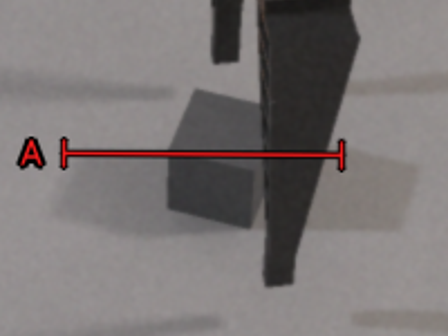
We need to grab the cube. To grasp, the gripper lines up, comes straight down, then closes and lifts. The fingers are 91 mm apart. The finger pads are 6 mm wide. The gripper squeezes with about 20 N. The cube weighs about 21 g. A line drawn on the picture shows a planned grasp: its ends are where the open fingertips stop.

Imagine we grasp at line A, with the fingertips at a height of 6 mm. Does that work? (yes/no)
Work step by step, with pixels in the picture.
Open fingertips: [63, 153] and [341, 155]
Way in: clear.
The fingers overlap it by 22 mm from their tips.
Width at the pads: 29 mm
Once gripped, the pads press on it about 5° from head-on.
Weight: about 21 g
Center of mass: [222, 159], 11 mm horizontally from the middle of where it's gripped
The pads can hold that.
Answer: yes
